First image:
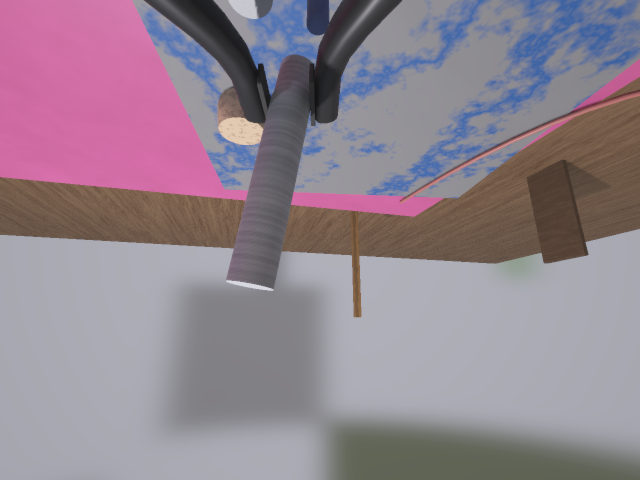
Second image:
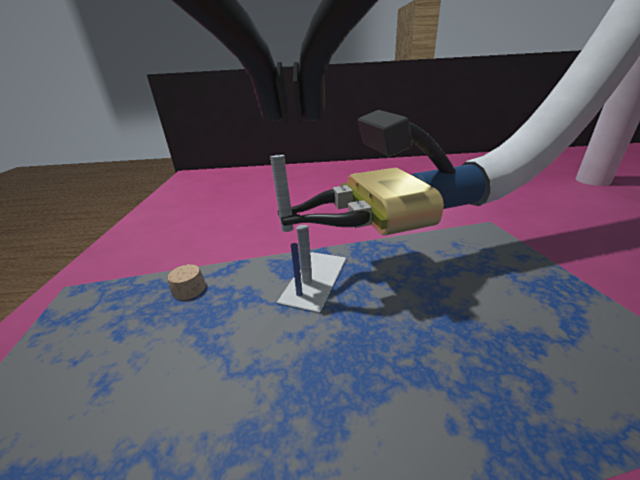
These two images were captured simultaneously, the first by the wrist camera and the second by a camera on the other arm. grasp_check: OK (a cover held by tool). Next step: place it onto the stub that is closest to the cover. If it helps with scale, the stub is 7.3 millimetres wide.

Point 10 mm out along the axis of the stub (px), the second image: (293,235)
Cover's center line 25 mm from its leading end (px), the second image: (284,205)
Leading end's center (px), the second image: (287,230)
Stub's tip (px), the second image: (294,244)
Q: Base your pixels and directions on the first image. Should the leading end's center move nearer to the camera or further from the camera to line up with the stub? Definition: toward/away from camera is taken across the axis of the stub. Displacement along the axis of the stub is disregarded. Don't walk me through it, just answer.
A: Nearer
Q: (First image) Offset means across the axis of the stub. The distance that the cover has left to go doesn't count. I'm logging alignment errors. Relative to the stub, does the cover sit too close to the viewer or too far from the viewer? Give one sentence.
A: It sits too far from the viewer.
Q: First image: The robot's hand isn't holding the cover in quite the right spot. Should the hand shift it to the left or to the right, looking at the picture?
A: It should shift it to the right.
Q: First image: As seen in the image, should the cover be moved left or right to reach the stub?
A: Right
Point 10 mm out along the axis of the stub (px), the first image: (317,49)
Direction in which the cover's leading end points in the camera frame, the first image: [0.16, -0.95, 0.27]
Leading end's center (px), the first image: (298,69)
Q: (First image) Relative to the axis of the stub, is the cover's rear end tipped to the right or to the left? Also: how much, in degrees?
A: Left, 9.3 degrees
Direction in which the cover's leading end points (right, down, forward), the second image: [0.09, 0.93, 0.35]
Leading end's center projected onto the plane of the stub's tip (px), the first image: (299,35)
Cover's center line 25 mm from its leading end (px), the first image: (283,136)
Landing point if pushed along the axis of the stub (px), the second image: (289,242)
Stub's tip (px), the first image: (318,25)
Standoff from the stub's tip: 13.9 mm
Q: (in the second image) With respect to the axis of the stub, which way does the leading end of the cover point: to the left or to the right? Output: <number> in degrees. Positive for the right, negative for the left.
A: +1.4
